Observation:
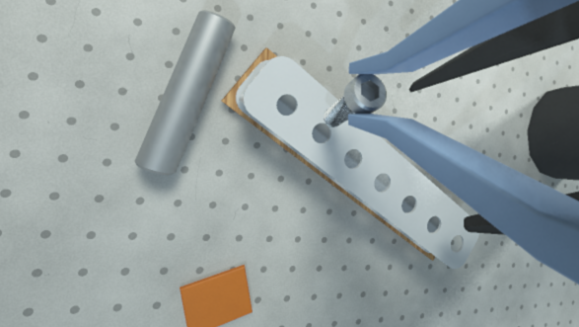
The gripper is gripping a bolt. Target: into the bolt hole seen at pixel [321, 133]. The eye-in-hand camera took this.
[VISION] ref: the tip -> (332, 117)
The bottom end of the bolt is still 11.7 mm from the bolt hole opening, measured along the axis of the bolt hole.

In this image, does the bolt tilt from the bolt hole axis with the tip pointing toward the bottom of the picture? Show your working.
Tip at (332, 117)
30 mm back along its center line: (357, 99)
If it were straight, that would be at (360, 123)
The difference has a component of 22.0 px toward the top of the picture
At about 2.41 px/mm, that's 22.0 / 2.41 = 9.1 mm
Its tail end leans asin(9.1 / 30) = 18° that way, so its tip points toward the bottom of the picture
Final answer: yes
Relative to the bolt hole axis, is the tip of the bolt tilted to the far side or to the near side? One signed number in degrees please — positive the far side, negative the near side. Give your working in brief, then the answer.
Tip at (332, 117)
30 mm back along its center line: (357, 99)
If it were straight, that would be at (360, 123)
The difference has a component of 7.1 px to the near side
At about 2.14 px/mm, that's 7.1 / 2.14 = 3.3 mm
Its tail end leans asin(3.3 / 30) = 6° that way, so its tip points to the far side
Final answer: +6
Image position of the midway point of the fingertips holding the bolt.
(361, 94)
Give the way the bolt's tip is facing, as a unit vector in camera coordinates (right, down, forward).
[-0.38, 0.30, 0.88]
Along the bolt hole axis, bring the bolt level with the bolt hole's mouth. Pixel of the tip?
(323, 116)
